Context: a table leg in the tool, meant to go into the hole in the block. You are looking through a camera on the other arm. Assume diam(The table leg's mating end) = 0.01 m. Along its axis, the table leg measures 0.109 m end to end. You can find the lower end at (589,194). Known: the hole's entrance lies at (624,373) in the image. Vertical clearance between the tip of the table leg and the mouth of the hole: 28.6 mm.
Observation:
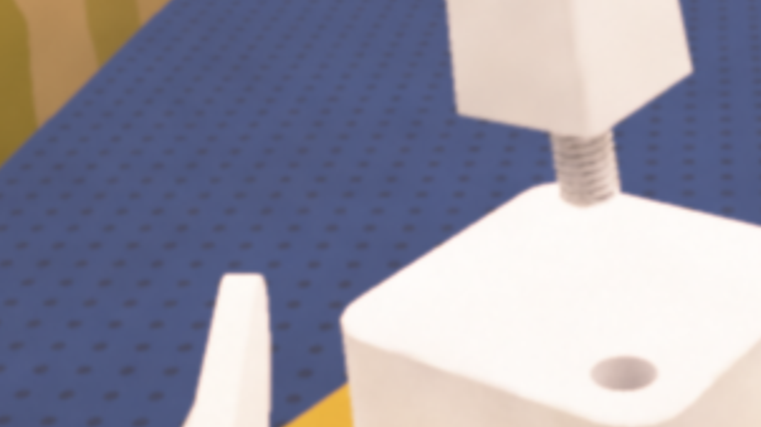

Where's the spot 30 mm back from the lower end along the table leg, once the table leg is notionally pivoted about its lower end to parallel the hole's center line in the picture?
(582,16)
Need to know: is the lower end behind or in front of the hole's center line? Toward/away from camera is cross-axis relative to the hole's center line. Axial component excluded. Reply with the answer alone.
Behind
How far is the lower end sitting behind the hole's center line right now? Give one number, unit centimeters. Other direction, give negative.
0.79
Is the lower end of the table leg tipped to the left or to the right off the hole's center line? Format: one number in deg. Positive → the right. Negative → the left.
5
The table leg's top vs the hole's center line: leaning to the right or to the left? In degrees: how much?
Left, 5 degrees
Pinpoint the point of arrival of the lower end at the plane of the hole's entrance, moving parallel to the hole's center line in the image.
(596,349)
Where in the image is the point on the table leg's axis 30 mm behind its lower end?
(563,20)
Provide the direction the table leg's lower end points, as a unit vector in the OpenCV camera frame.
[0.17, 0.89, 0.42]
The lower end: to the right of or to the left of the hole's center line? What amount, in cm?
Left, 0.44 cm
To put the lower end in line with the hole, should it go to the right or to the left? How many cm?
Right, 0.44 cm
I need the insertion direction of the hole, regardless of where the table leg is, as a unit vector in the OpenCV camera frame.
[0.07, 0.91, 0.41]
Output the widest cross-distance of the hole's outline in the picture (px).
70 px
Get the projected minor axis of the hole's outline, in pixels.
37 px
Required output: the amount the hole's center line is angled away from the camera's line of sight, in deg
58 degrees
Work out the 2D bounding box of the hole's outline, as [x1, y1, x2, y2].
[588, 355, 659, 392]
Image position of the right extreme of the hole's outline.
(659,372)
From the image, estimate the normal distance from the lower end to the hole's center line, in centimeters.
0.90 cm
